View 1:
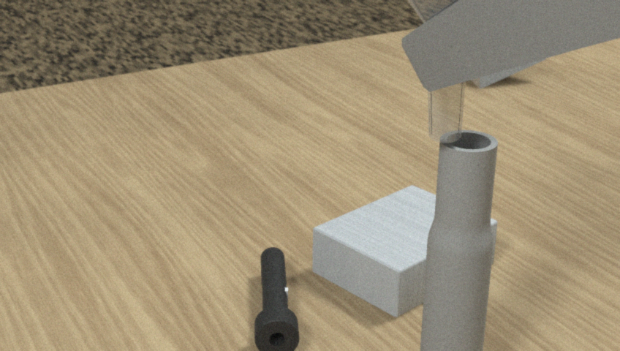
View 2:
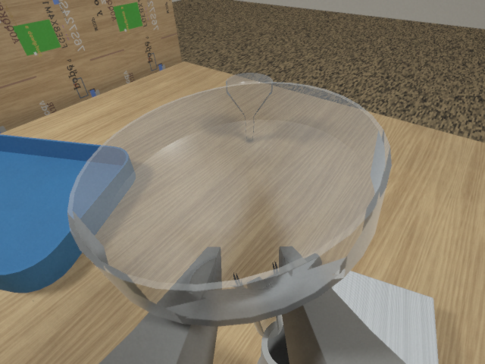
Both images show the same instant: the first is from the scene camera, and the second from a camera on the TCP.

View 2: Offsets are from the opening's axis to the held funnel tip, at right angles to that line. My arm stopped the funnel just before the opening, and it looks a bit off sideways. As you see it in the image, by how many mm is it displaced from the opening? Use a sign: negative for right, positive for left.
+7.7 mm
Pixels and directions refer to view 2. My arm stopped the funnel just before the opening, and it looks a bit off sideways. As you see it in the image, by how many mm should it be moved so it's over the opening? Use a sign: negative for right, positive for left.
-7.7 mm
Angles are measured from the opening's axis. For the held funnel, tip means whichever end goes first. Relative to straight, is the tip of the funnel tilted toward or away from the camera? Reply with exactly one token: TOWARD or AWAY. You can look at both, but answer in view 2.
AWAY
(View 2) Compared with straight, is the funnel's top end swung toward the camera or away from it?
The top end is swung toward the camera.
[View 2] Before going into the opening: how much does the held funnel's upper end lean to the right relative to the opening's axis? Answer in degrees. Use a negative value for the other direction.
-8
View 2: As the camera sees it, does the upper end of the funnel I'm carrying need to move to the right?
Yes
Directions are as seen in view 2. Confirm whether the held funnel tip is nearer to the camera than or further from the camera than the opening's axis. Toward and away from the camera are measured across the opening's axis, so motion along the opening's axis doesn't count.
further
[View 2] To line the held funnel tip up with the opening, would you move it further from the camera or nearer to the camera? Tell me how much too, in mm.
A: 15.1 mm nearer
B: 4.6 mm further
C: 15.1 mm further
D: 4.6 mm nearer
D
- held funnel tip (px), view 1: (444, 134)
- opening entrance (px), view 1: (468, 140)
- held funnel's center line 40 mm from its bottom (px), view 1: (448, 18)
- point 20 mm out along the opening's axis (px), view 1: (473, 82)
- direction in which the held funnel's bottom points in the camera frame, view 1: [0.05, 0.84, 0.53]
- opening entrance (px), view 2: (286, 345)
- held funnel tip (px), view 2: (268, 323)
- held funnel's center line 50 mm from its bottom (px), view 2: (248, 245)
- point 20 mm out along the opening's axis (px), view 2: (292, 323)
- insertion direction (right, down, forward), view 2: [0.02, 0.74, 0.68]
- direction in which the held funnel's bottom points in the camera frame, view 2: [0.16, 0.73, 0.67]
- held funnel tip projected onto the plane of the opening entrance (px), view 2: (268, 327)
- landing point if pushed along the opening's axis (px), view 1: (444, 144)
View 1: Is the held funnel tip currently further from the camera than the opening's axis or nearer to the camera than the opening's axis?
nearer
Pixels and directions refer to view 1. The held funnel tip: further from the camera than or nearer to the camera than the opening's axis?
nearer
